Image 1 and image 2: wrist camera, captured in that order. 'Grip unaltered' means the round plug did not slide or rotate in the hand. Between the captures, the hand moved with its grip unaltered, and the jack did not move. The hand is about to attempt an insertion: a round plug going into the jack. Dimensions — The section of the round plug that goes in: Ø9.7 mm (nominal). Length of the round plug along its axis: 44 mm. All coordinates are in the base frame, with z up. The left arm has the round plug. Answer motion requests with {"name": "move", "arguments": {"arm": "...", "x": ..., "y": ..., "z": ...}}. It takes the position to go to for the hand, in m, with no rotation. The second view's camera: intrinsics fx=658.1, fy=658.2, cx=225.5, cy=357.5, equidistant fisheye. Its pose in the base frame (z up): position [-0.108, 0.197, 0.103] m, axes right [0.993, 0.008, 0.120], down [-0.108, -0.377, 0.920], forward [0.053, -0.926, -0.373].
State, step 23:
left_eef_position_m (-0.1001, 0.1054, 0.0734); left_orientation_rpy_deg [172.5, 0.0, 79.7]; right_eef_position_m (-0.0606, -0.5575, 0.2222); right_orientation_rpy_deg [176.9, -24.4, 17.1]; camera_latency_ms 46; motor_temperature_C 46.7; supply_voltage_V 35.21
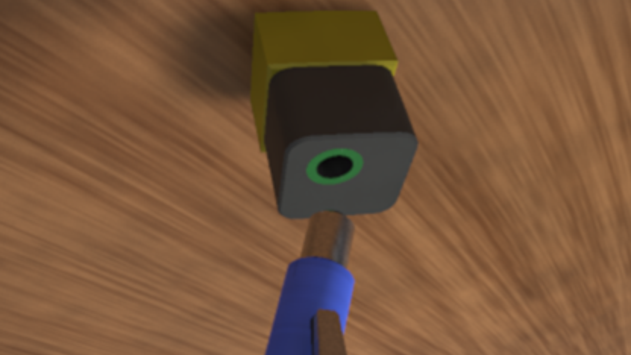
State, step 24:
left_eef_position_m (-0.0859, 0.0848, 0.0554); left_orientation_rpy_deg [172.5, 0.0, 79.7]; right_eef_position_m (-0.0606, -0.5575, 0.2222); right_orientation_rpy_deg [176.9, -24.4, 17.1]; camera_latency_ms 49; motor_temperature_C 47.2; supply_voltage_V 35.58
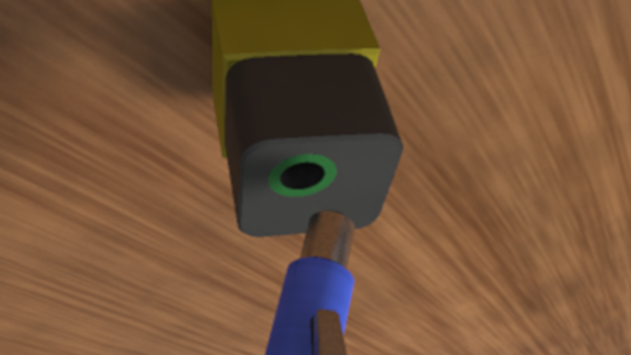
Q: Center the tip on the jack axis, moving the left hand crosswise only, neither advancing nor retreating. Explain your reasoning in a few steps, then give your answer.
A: Now at (-0.0859, 0.0848, 0.0554)
Move by (-0.0040, -0.0014, 0.0000)
x: -0.0859 - 0.0040 = -0.0899
y: 0.0848 - 0.0014 = 0.0834
z: 0.0554 + 0.0000 = 0.0554
Final answer: {"name": "move", "arguments": {"arm": "left", "x": -0.0899, "y": 0.0834, "z": 0.0554}}
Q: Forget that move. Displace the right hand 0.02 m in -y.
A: {"name": "move", "arguments": {"arm": "right", "x": -0.0606, "y": -0.5775, "z": 0.2222}}
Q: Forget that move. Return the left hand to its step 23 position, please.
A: {"name": "move", "arguments": {"arm": "left", "x": -0.1001, "y": 0.1054, "z": 0.0734}}
